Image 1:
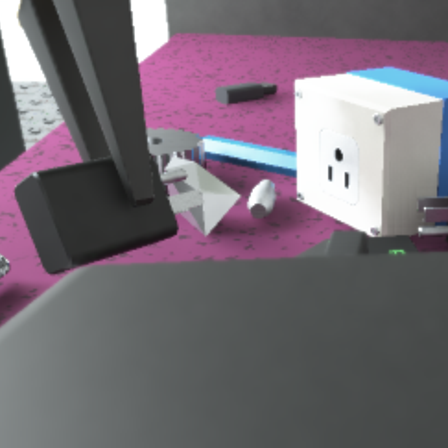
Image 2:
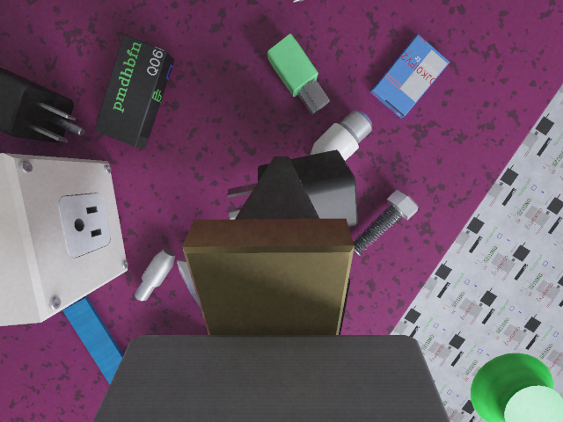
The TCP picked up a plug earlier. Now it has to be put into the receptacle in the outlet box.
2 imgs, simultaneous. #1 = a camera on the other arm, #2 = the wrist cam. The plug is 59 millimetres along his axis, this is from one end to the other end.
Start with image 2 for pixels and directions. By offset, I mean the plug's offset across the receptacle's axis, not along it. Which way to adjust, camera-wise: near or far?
Far.

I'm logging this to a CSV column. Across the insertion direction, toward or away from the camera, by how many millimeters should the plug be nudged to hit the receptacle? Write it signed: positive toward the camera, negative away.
-6

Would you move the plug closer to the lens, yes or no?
No

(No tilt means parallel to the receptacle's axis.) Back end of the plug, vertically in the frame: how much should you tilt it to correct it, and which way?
6°, down

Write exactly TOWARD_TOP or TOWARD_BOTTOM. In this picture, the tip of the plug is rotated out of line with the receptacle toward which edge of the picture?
TOWARD_BOTTOM
